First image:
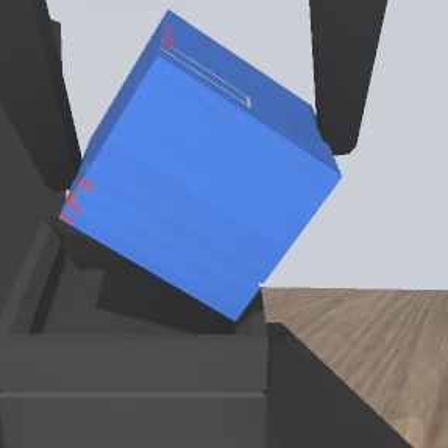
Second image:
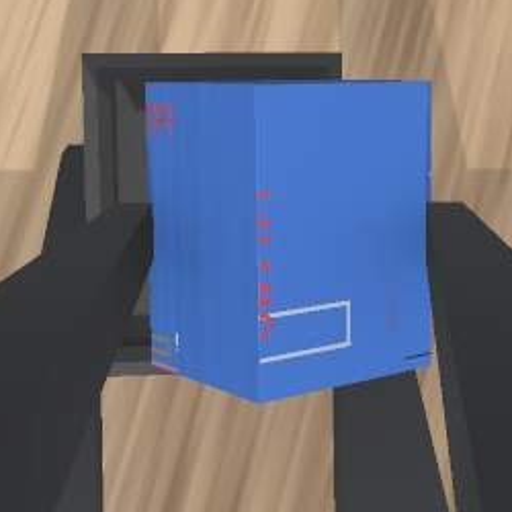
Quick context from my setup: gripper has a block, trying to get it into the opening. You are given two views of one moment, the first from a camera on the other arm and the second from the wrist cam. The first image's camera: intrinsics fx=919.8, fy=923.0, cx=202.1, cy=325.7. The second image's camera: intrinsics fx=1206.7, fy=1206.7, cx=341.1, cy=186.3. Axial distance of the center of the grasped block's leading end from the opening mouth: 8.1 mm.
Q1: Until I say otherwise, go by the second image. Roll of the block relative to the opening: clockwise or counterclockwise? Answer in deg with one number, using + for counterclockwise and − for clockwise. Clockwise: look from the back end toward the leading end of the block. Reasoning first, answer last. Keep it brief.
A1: Across its leading end, its midline runs from [233, 80] to [237, 348]
Matched to the opening, that would run from [233, 80] to [237, 348]
So it's rolled about 0°
Answer: 0
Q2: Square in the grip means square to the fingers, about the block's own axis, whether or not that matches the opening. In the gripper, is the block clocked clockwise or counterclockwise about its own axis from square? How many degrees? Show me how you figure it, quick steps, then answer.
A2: Across its leading end, its midline runs from [233, 80] to [237, 348]
Square in the fingers, that would run from [233, 80] to [237, 348]
So it's rolled about 0°
Answer: 0°
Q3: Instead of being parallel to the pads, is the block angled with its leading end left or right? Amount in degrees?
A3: left, 40°
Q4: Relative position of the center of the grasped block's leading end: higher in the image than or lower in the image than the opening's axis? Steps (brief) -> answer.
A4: Leading end at [235, 216], opening at [216, 214]
Gap along the axis ≈ 8.1 mm
Pushed straight in, it lands at [234, 209]
Its miss has a component of 5.1 px up in the image
Scale that way ≈ 6.48 px/mm
Offset = 5.1 / 6.48 = 0.8 mm
Answer: higher
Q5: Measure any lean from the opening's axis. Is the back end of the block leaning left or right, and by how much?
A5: Right, 33°
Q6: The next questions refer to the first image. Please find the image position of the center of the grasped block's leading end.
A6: [155, 222]
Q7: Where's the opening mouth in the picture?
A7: [139, 270]
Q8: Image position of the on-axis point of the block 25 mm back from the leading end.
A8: [242, 90]
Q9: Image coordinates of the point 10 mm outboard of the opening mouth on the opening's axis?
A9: [137, 212]
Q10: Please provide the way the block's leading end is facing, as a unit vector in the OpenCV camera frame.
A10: [-0.54, 0.75, 0.38]
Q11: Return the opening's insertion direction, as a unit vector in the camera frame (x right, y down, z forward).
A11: [0.00, 0.89, 0.46]
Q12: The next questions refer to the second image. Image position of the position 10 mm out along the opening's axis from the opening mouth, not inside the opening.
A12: [216, 223]
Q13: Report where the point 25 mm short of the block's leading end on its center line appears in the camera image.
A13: [344, 234]
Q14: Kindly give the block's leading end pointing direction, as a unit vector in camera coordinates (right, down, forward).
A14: [-0.64, -0.07, 0.77]
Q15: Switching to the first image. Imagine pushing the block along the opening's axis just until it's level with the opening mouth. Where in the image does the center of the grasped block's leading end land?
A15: [156, 268]
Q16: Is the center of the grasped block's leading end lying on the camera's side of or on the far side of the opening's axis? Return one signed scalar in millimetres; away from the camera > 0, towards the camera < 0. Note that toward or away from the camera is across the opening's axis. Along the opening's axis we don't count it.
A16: 0.6
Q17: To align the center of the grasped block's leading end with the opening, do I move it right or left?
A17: left
